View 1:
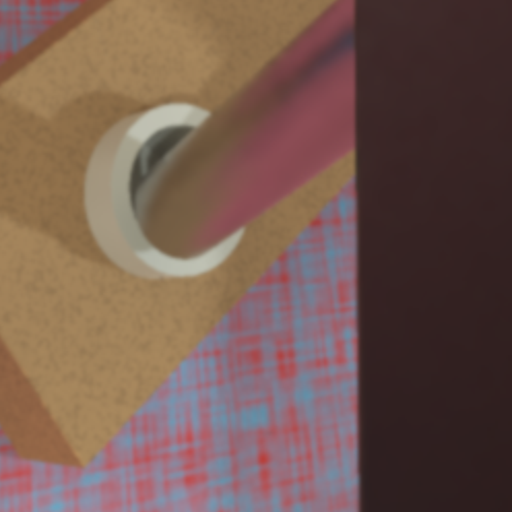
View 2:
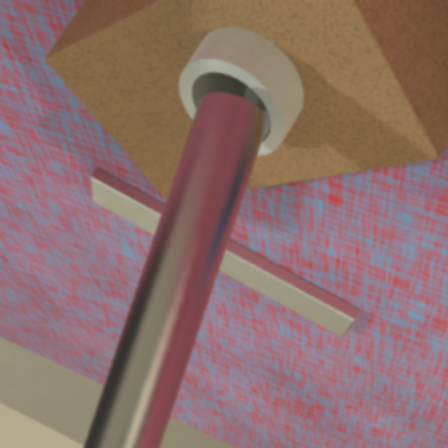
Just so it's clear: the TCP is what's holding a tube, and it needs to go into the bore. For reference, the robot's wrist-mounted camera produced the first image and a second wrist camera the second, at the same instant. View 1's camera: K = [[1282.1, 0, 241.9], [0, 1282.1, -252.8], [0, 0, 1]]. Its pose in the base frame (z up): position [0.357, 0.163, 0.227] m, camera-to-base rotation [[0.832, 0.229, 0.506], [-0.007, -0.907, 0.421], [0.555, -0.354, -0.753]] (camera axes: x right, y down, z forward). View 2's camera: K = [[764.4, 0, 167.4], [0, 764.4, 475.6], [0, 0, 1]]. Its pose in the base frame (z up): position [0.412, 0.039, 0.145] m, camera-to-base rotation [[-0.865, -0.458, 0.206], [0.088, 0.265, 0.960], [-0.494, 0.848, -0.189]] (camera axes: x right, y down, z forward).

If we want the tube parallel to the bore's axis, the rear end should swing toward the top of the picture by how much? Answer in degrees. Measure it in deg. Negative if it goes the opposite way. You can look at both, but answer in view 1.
-13
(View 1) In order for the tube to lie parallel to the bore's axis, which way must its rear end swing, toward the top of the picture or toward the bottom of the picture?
Down
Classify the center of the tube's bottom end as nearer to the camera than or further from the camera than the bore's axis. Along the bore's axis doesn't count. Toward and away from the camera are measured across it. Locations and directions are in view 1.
Nearer
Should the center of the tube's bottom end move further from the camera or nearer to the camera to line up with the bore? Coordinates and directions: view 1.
Further
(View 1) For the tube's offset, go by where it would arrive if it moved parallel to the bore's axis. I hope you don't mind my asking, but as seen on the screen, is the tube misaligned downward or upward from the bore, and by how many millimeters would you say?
Downward, 3.1 mm
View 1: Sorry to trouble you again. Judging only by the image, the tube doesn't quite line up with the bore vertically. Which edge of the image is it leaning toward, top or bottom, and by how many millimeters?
Bottom, 3.1 mm
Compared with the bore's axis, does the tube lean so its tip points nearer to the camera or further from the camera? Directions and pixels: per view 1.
Further
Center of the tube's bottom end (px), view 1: [181, 208]
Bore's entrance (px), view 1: [183, 187]
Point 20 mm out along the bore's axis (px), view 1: [249, 175]
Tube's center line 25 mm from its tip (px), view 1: [241, 160]
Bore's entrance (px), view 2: [231, 110]
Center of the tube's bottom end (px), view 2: [232, 114]
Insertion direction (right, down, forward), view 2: [0.49, -0.85, 0.19]
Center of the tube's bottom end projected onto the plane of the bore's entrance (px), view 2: [240, 102]
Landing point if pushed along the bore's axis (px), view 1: [170, 210]
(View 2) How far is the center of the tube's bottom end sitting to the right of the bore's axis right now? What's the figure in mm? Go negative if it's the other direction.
0.9
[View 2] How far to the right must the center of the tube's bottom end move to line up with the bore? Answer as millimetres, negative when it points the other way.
-0.9
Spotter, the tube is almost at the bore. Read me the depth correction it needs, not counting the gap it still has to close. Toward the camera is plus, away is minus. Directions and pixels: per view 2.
-4.3 mm
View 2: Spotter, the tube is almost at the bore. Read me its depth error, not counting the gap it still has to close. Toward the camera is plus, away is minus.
+4.3 mm
